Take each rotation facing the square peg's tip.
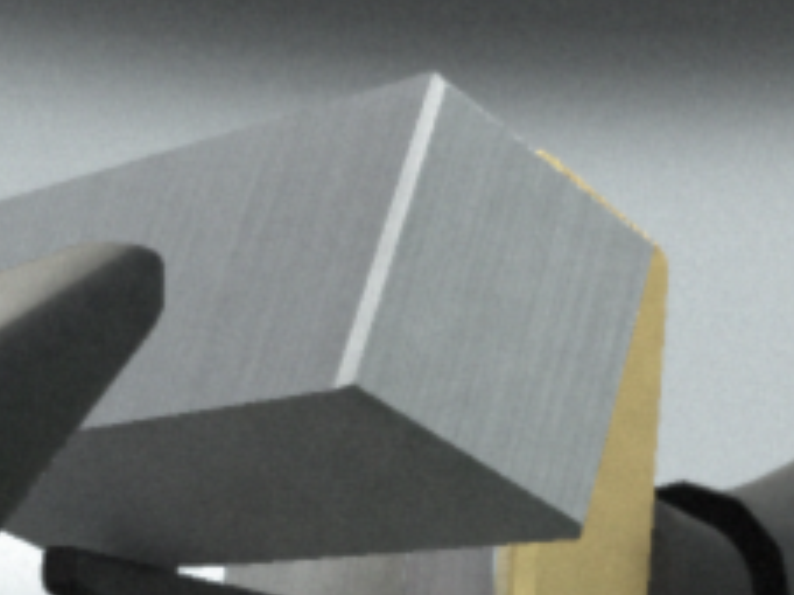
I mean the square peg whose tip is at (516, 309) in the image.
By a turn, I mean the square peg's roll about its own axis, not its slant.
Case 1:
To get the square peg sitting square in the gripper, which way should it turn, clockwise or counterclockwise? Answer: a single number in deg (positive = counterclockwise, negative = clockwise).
14
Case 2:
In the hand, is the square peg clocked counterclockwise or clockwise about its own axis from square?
Clockwise
